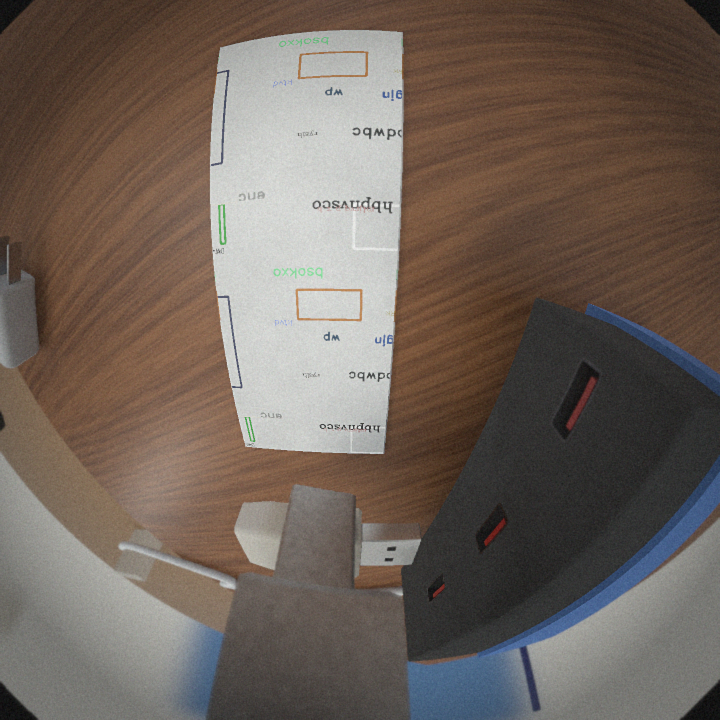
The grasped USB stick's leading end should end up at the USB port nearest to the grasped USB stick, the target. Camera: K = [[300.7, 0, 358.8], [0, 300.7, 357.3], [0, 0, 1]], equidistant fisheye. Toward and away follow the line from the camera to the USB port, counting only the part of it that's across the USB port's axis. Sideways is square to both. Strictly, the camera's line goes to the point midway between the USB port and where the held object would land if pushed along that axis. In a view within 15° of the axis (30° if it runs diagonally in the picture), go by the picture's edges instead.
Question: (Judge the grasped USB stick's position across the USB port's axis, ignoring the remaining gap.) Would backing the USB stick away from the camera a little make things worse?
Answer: Yes
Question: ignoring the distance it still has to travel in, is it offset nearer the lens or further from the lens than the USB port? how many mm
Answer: further from the lens, 4.2 mm
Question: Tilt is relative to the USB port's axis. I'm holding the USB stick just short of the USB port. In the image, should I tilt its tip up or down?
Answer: Down
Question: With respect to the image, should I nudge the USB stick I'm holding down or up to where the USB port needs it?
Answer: up
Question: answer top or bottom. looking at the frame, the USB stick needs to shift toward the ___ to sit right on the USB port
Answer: top
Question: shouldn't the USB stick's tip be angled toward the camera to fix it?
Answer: no
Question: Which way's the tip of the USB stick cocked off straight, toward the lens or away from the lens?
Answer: Toward
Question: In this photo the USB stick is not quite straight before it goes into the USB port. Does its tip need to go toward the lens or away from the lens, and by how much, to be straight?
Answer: Away from the lens, 7°
